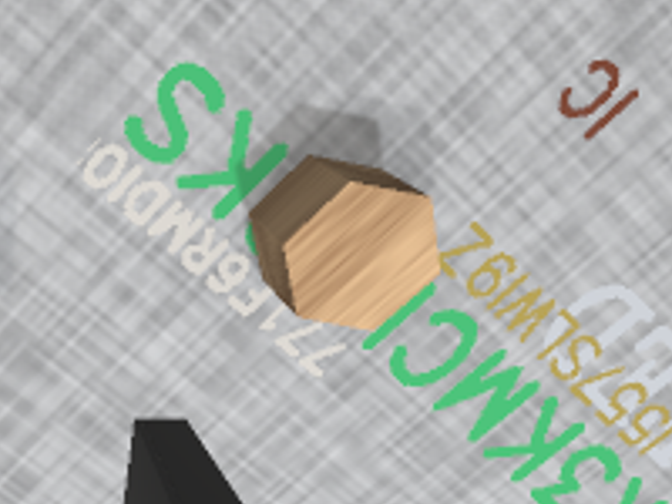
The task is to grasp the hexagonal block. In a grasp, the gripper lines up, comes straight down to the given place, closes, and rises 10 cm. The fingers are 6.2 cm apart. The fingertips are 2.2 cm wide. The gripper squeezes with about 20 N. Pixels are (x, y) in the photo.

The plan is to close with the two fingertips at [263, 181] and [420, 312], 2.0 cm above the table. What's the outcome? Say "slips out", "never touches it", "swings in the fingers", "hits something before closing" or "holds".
holds
